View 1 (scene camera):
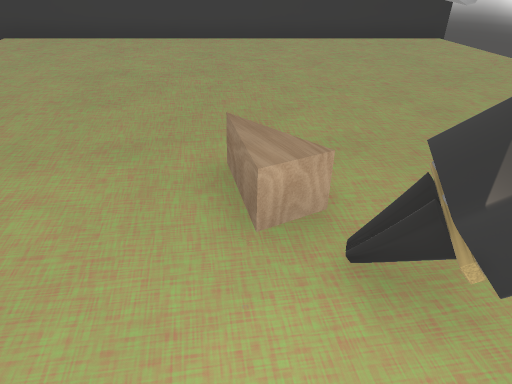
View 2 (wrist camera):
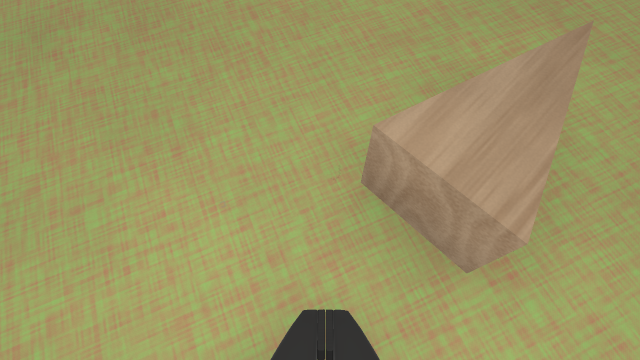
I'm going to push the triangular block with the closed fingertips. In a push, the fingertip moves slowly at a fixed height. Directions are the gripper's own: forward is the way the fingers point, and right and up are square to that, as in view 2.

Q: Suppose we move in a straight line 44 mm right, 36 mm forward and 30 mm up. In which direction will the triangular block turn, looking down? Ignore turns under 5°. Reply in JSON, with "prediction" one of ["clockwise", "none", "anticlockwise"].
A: {"prediction": "none"}
